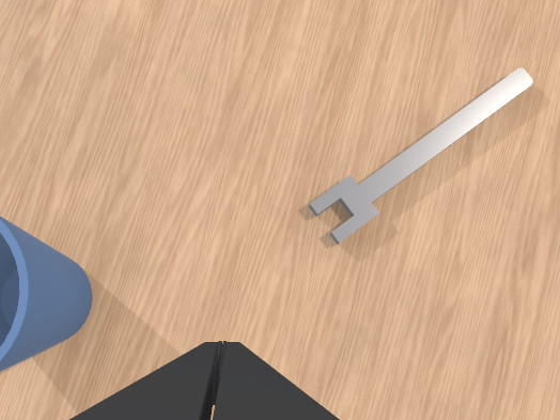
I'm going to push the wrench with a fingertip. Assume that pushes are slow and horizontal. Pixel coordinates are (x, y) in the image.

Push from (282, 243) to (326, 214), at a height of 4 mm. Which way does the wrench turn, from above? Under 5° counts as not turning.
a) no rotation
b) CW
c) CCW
a

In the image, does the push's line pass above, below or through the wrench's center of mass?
Through it
